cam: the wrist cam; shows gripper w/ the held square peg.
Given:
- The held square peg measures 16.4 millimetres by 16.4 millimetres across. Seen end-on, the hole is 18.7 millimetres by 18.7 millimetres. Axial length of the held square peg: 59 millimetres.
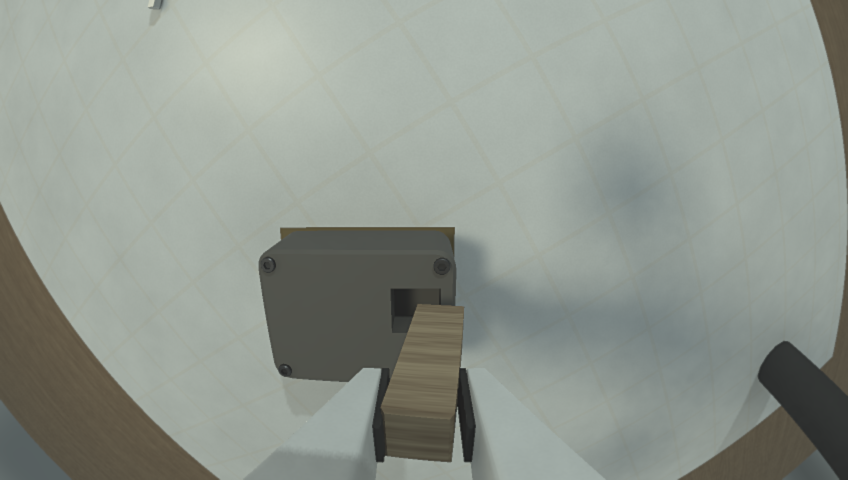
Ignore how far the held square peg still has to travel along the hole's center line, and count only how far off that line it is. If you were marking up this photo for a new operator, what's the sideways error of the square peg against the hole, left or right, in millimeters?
Right, 9 mm

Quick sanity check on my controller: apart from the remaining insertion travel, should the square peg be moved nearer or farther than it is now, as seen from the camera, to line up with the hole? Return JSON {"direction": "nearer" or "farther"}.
{"direction": "nearer"}

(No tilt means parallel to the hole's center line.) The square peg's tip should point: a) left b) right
a

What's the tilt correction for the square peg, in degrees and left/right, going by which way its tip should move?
8° left

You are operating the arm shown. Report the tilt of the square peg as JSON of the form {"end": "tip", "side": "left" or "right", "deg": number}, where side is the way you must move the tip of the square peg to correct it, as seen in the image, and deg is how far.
{"end": "tip", "side": "left", "deg": 8}
